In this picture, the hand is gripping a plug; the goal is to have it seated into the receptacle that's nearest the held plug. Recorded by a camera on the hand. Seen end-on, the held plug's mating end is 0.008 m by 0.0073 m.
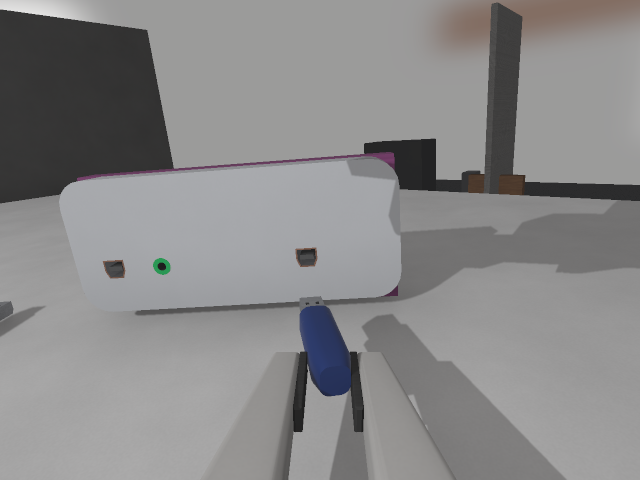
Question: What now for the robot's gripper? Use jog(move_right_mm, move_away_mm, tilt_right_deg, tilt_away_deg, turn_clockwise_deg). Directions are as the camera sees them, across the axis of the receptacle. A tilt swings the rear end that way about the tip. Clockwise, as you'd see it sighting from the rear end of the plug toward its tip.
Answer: jog(-5.8, -4.9, -12, 5, -5)
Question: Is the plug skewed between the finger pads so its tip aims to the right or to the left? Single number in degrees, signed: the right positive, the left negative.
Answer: -11
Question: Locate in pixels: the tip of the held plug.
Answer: x=310, y=305
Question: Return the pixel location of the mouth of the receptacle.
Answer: x=306, y=257
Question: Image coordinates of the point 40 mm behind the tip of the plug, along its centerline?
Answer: x=331, y=369
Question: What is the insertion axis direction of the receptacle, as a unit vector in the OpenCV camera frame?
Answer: [0.04, -0.28, 0.96]
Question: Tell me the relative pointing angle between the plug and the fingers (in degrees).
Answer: 11°
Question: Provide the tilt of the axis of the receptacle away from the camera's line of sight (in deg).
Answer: 20°
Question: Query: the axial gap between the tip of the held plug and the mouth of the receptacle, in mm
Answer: 36.4 mm
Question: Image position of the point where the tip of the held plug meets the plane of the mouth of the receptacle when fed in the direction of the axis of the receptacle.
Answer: x=316, y=269
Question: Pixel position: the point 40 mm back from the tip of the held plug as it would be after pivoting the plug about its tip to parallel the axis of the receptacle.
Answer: x=297, y=375
